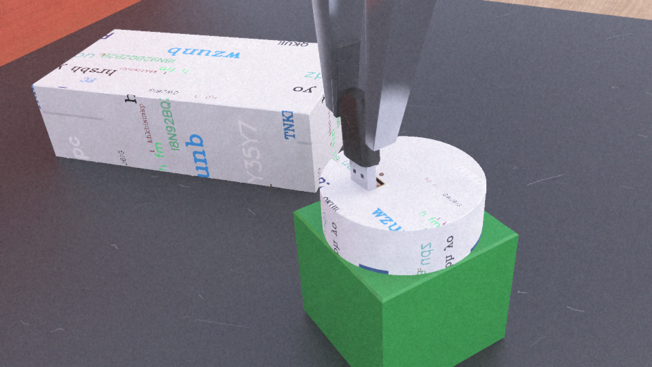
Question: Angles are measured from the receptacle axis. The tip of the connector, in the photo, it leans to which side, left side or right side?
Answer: right
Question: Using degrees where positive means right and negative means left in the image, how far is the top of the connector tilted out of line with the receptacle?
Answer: -2°
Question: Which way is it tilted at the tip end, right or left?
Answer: right
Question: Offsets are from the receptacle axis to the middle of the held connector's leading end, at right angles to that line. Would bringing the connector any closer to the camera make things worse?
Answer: Yes
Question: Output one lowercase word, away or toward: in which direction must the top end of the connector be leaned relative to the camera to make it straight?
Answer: toward
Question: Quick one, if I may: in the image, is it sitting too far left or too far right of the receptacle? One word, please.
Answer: left
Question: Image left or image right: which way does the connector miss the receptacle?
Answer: Image left
